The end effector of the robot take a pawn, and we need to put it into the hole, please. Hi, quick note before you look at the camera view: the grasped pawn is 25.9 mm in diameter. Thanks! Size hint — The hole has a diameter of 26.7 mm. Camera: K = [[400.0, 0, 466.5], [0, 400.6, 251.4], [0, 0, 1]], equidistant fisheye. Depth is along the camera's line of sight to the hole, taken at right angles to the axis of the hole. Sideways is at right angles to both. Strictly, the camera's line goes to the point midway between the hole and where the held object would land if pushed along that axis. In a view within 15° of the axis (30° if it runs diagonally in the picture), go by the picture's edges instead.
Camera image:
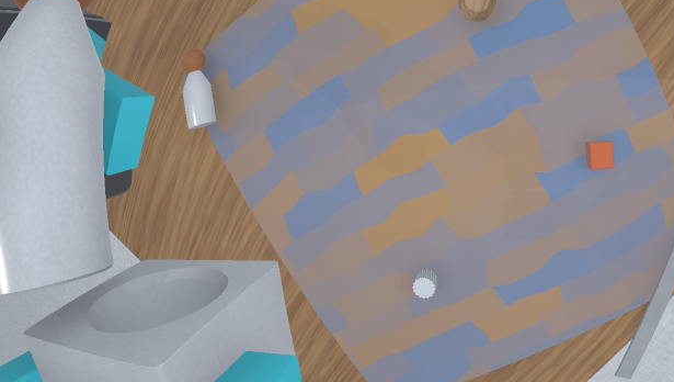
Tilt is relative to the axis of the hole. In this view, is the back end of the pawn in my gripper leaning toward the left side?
No
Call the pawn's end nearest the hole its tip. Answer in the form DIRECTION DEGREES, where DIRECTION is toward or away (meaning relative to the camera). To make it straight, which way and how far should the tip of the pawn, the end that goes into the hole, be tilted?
away 7.9
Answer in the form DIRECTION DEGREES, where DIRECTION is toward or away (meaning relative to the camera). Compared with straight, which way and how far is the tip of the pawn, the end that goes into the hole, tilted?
toward 7.9
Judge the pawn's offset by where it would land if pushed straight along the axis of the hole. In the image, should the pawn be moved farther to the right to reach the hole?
Yes
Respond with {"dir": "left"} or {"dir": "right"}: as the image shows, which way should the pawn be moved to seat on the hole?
{"dir": "right"}
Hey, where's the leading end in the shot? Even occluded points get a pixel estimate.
(50, 279)
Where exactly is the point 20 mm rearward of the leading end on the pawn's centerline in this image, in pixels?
(38, 159)
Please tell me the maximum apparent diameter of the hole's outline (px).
147
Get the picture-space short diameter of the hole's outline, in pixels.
52
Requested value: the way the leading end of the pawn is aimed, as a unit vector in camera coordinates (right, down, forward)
[0.06, 0.98, 0.17]
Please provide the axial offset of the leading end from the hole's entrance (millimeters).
5.9
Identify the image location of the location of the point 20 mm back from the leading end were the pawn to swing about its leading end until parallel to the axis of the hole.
(27, 159)
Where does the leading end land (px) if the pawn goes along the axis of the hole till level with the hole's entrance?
(60, 312)
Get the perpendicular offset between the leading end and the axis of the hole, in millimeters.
20.5
